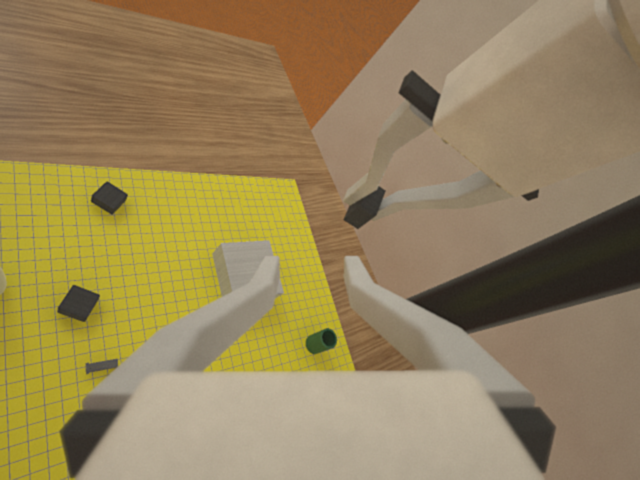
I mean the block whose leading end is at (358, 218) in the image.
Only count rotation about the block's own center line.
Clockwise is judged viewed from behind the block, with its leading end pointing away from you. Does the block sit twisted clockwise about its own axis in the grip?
yes
